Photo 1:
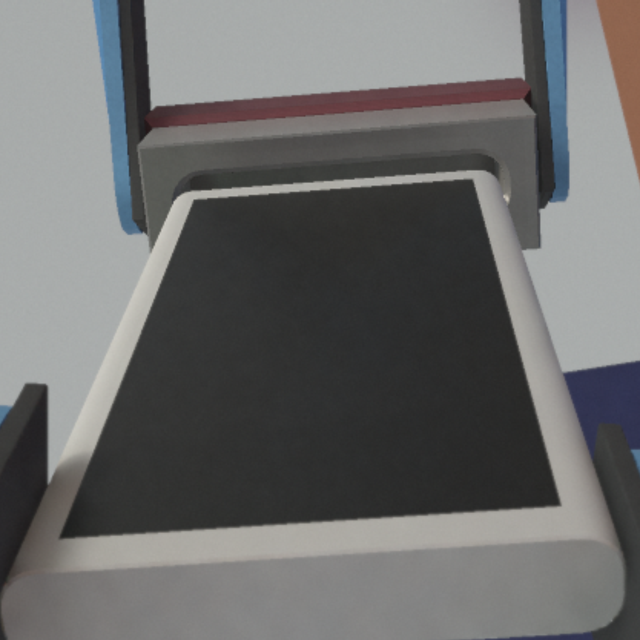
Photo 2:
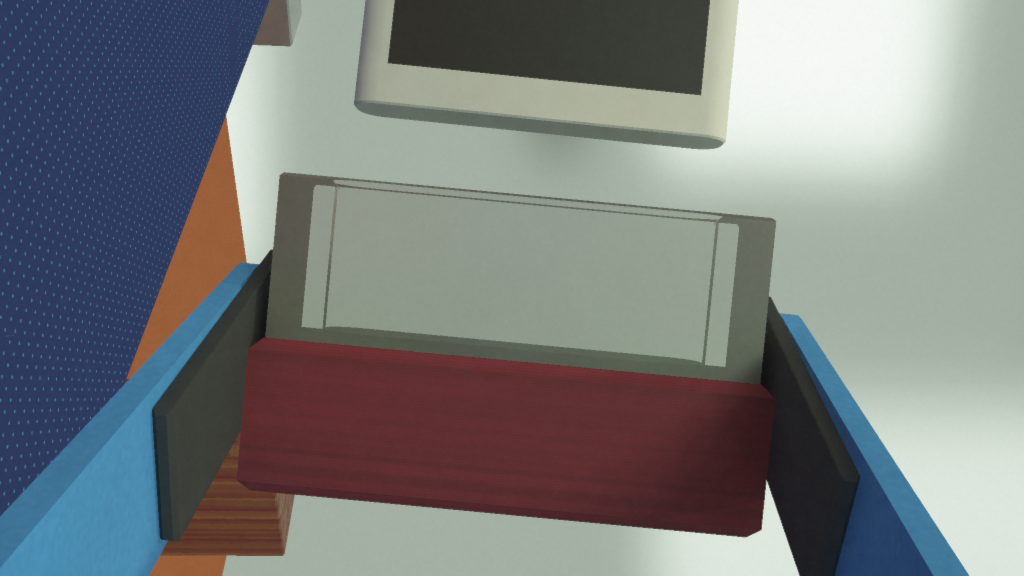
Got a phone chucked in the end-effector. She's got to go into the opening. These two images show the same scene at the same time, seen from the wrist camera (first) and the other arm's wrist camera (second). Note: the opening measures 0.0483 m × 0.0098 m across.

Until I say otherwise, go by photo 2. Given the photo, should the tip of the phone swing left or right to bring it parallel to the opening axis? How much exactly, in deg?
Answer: 0 deg
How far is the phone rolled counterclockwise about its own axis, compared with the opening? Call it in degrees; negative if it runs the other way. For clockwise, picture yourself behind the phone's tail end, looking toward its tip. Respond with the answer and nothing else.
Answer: 0
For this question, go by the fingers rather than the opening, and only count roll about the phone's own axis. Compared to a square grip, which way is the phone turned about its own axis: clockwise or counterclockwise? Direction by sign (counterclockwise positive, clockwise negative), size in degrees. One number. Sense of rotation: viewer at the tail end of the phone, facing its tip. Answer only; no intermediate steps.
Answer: 9
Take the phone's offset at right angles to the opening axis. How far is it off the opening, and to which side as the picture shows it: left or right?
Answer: 0.6 mm to the right
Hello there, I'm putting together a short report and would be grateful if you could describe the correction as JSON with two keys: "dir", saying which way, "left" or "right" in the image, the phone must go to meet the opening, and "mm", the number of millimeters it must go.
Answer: {"dir": "left", "mm": 0.6}
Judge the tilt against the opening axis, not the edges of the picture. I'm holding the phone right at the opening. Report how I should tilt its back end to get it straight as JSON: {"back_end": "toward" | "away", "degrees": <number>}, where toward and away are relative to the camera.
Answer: {"back_end": "toward", "degrees": 4}
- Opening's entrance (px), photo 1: (340,198)
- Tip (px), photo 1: (335,209)
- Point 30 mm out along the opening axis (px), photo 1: (338,240)
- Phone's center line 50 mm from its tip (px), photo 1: (328,325)
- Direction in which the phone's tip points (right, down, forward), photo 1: [0.01, -0.40, 0.92]
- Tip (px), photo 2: (539,126)
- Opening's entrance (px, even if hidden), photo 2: (527,200)
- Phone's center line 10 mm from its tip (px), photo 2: (547,48)
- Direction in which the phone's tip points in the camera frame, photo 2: [-0.10, 0.99, -0.05]
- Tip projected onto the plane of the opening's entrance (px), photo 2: (532,200)
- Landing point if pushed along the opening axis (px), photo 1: (336,197)
